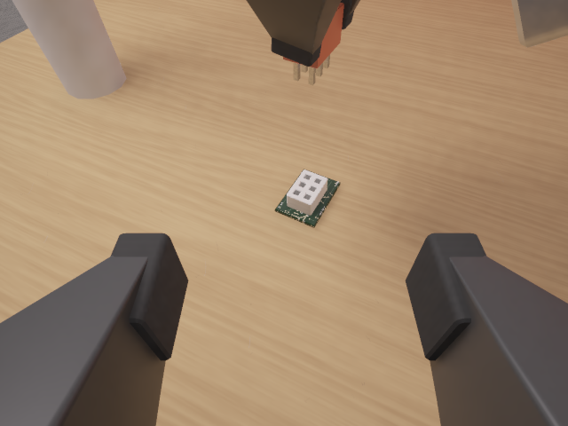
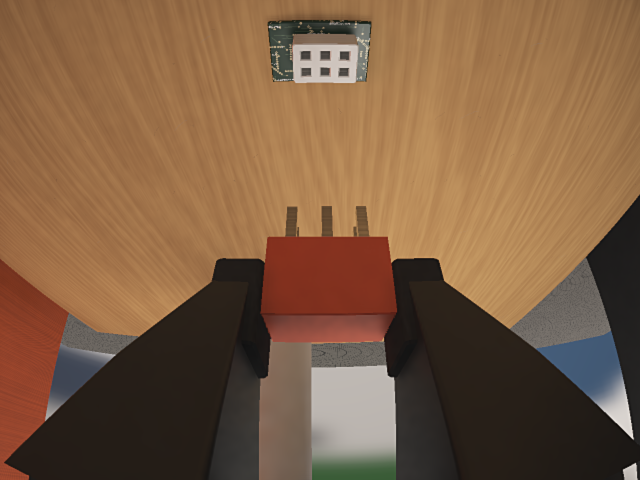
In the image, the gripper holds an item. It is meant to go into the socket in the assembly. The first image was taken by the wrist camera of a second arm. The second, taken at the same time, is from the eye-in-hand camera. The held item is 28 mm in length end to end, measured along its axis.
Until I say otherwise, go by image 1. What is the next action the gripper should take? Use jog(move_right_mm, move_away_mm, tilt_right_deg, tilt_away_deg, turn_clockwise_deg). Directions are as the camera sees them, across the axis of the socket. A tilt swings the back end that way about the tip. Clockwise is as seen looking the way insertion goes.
jog(-0.3, -0.5, 0, 0, 0)

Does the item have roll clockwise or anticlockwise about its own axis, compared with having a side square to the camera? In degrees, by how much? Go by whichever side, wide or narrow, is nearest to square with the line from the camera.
25° clockwise

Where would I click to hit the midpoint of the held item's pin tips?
(311, 72)

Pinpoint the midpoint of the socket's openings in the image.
(307, 186)

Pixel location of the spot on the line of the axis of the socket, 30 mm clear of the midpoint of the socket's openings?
(308, 153)

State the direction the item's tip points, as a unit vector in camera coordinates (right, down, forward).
[0.02, 0.59, 0.80]

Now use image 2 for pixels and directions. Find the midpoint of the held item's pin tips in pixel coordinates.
(326, 219)

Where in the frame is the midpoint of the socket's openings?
(325, 64)

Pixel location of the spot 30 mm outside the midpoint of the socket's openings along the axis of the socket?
(326, 101)

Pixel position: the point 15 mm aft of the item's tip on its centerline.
(327, 273)

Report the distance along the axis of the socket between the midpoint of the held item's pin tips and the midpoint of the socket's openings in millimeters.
82.8 mm

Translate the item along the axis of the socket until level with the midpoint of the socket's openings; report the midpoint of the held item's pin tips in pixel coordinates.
(323, 64)

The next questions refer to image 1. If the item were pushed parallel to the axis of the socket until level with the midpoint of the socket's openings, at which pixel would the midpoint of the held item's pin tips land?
(307, 185)
